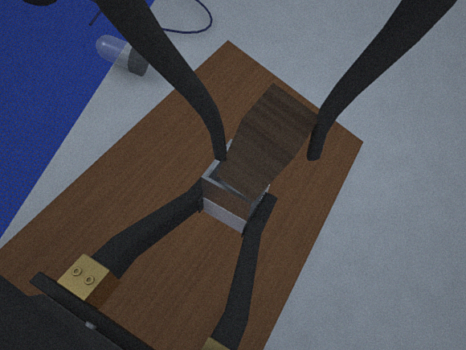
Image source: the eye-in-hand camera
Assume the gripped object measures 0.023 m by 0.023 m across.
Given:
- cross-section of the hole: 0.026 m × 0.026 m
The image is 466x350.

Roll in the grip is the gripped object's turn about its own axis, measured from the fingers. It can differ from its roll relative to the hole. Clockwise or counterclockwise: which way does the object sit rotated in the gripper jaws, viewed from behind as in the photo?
Clockwise
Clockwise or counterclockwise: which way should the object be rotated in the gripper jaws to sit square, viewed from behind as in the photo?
Counterclockwise
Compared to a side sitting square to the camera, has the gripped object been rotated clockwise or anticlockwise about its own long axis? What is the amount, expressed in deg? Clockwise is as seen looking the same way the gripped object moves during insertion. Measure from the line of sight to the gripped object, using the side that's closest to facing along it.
clockwise, 2.4°
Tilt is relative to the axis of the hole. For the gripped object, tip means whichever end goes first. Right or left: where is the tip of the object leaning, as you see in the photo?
left
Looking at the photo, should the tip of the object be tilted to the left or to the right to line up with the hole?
To the right.
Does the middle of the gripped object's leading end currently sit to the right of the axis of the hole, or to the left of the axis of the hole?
right
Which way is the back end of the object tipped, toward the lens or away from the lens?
Toward the lens
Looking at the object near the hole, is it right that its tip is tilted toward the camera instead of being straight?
No
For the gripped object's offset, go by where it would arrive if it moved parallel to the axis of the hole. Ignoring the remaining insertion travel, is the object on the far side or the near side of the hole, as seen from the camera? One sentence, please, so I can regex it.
It is on the near side.
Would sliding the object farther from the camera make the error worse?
No
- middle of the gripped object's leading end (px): (246, 173)
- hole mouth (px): (240, 169)
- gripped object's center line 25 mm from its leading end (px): (261, 150)
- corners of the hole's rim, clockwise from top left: (232, 144), (270, 164), (249, 198), (208, 175)
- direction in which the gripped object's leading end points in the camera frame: [-0.28, 0.39, 0.88]
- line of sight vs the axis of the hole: 32.3°
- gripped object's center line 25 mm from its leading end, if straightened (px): (251, 144)
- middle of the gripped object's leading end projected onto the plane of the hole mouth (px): (245, 181)
